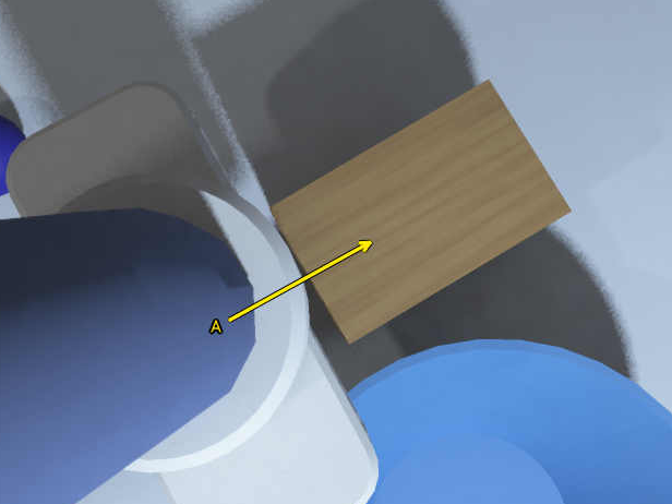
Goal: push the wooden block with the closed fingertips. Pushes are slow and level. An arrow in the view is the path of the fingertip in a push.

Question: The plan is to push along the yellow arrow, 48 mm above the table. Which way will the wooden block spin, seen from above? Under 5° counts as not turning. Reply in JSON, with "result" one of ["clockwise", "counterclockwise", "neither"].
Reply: {"result": "neither"}
